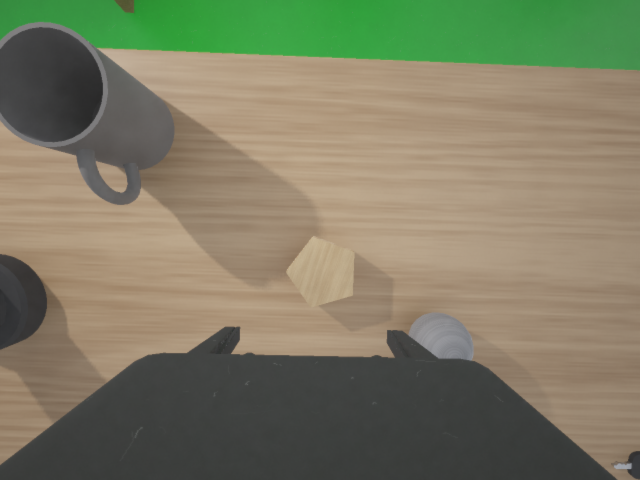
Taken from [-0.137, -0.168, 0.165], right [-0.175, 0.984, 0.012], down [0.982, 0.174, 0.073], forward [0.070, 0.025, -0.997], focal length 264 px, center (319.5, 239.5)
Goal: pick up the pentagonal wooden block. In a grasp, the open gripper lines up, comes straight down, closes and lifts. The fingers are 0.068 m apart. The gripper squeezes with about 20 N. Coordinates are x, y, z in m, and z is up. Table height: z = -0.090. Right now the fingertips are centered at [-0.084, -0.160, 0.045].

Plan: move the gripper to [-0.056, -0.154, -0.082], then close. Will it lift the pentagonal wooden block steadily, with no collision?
No.

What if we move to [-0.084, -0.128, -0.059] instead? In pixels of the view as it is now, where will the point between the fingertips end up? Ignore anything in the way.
[350, 288]

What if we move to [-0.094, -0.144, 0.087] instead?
[367, 372]

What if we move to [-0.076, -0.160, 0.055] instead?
[310, 362]

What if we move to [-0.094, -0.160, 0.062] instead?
[317, 329]

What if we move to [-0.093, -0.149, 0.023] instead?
[335, 305]

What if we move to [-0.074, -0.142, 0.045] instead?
[346, 361]

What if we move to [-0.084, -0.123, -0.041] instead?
[361, 295]

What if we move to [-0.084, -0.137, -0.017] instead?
[346, 301]
